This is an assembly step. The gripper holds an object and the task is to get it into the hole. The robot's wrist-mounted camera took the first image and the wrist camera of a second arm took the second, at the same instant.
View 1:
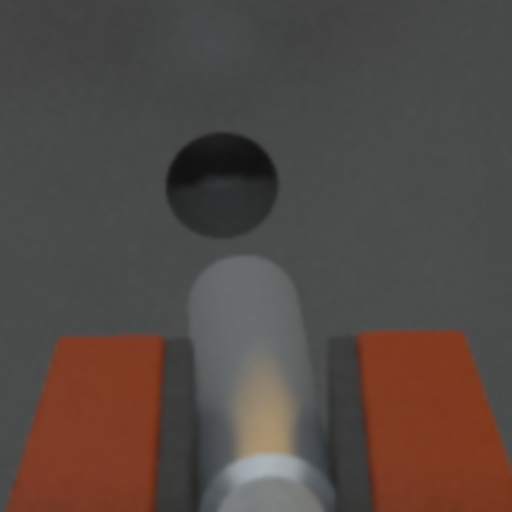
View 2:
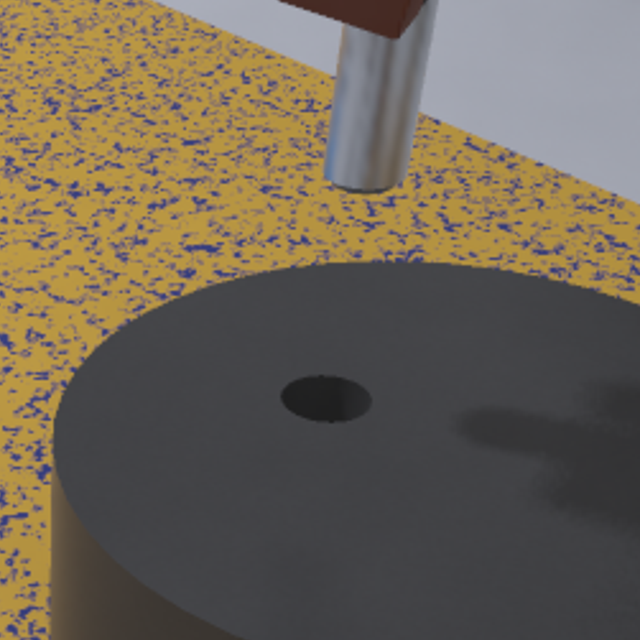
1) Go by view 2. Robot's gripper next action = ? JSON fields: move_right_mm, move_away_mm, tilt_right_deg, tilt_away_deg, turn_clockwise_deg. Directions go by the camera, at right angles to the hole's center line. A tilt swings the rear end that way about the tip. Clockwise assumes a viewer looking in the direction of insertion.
{"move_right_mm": -0.2, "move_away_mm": -0.6, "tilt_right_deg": 0, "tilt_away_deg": 0, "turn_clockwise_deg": 0}
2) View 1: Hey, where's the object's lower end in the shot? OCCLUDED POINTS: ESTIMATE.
(242, 302)
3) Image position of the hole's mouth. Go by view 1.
(222, 186)
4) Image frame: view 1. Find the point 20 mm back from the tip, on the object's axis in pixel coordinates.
(256, 417)
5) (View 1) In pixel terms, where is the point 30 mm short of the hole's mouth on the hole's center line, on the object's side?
(236, 316)
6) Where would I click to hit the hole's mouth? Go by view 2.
(326, 398)
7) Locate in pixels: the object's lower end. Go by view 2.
(363, 180)
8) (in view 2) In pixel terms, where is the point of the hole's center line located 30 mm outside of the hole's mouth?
(364, 155)
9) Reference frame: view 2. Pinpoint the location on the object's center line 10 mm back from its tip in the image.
(378, 87)
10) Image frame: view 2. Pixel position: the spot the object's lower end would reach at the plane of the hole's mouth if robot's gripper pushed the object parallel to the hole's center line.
(328, 396)
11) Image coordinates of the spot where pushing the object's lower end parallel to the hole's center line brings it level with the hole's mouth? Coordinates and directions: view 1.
(228, 186)
